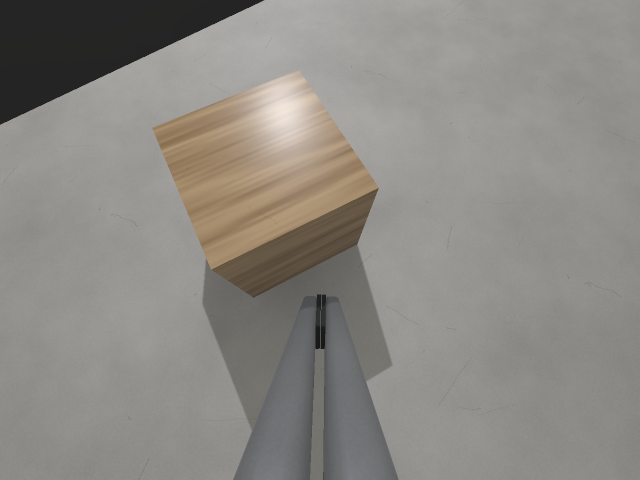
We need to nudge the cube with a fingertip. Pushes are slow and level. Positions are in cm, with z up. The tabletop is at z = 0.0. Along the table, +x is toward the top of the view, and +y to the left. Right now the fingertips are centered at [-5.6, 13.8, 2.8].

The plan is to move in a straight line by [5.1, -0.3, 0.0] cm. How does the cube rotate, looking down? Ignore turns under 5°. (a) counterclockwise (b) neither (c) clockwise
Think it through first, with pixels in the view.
The push goes from [321, 305] to [327, 196].
In the view, it goes mostly up.
The center of mass is at [273, 196].
The push's line passes right of the center of mass.
Pushing up, right of the center of mass, turns it counterclockwise.
Answer: a
